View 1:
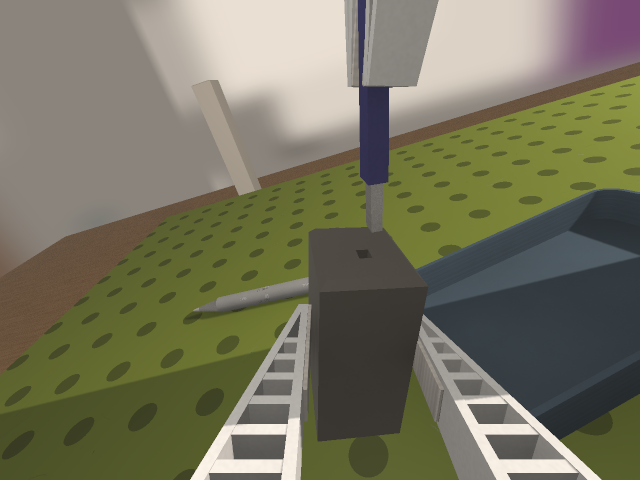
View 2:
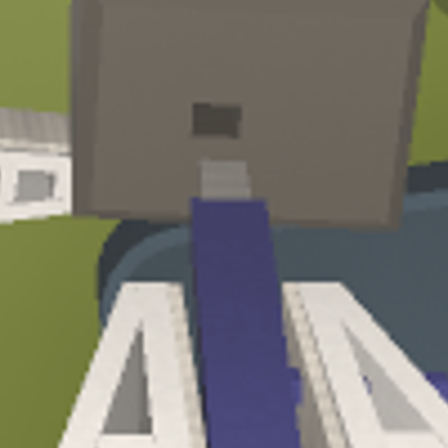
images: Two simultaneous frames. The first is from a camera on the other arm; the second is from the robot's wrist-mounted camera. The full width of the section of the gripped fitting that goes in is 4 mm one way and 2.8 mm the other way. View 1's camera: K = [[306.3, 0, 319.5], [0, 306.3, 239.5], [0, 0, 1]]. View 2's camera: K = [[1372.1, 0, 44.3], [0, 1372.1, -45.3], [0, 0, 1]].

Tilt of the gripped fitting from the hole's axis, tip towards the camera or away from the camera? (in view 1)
away

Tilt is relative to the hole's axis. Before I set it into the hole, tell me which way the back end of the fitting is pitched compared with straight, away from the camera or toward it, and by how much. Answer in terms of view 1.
Toward the camera by 7°

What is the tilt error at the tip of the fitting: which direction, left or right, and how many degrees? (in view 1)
Right, 5°

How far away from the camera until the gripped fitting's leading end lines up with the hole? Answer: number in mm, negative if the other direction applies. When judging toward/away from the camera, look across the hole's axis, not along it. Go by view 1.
-0.5

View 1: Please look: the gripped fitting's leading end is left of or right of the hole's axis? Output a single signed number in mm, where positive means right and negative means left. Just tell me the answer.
2.0

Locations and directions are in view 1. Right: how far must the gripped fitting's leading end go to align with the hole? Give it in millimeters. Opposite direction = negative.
-2.0
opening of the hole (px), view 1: (363, 253)
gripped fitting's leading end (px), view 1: (374, 228)
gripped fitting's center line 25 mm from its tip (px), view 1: (373, 120)
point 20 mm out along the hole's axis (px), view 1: (370, 175)
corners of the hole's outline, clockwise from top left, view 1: (355, 250), (368, 249), (372, 257), (359, 258)
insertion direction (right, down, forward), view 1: [-0.01, 0.90, 0.43]
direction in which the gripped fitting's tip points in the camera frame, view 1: [0.10, 0.85, 0.51]
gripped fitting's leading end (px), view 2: (222, 174)
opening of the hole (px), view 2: (216, 120)
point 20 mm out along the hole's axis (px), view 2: (243, 223)
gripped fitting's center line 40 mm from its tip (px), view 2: (246, 392)
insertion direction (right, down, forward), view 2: [0.01, -0.29, 0.96]
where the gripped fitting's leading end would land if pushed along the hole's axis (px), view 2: (214, 140)
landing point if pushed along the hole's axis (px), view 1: (371, 253)
